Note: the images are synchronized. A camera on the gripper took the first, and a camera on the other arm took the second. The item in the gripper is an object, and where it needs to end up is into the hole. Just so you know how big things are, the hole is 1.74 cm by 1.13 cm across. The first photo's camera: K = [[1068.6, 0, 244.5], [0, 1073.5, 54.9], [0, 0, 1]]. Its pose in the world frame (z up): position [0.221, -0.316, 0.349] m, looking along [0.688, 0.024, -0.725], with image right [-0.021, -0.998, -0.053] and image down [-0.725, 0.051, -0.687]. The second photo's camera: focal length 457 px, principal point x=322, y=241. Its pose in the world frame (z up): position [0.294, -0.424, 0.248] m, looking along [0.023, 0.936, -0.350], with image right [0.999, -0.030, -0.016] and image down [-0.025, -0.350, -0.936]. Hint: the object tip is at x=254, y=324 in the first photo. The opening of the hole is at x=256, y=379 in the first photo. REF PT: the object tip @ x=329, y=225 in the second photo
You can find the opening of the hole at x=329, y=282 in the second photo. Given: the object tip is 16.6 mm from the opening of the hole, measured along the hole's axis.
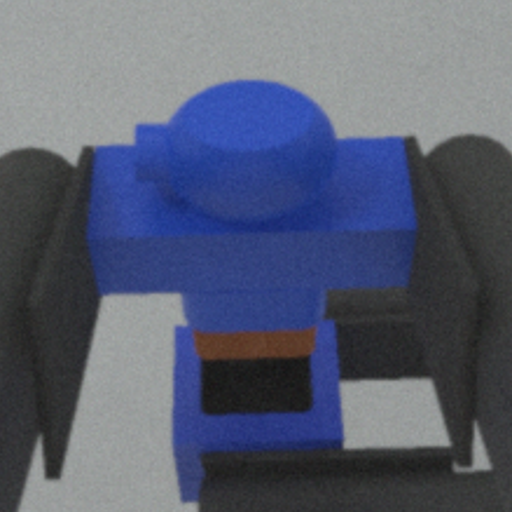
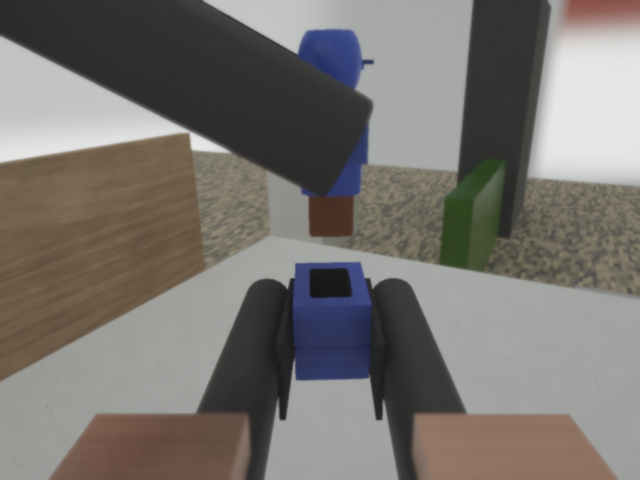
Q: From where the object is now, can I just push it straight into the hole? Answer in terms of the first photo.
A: Yes. It's lined up and straight, so slide it straight in.
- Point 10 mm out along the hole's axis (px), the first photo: x=255, y=347
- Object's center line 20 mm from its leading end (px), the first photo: x=252, y=245
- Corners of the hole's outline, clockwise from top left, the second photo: x=309, y=268, x=347, y=268, x=353, y=297, x=309, y=298
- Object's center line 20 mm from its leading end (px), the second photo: x=329, y=148
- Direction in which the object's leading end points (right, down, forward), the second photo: [0.01, 0.93, 0.38]
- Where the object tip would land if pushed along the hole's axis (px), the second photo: x=329, y=282
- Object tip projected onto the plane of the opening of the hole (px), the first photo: x=256, y=379
